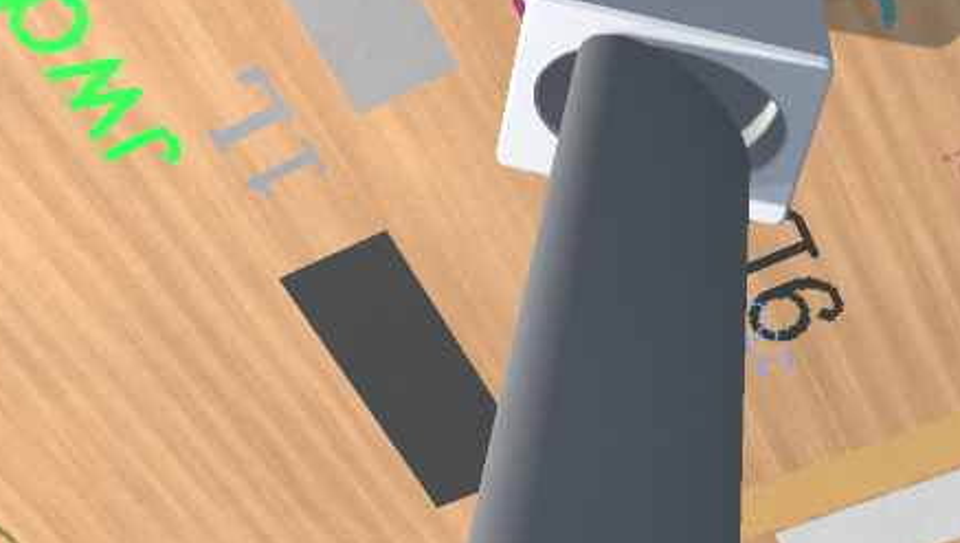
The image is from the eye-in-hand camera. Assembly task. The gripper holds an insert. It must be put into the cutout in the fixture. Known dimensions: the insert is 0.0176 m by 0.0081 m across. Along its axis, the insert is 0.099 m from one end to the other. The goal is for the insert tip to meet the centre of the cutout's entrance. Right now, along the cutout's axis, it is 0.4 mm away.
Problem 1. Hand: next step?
Swing the insert's tail end 2° nearer to the camera, pivoting on its tip. Roll it 31° anticlockwise, as seen from its tail end. Then slide it straight in.

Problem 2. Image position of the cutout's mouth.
(661, 115)

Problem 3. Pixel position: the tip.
(664, 115)

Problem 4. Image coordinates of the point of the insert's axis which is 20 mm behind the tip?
(649, 245)

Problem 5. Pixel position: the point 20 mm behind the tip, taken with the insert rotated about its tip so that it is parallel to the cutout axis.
(657, 235)

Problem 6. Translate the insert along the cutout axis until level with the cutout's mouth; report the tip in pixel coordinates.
(664, 114)
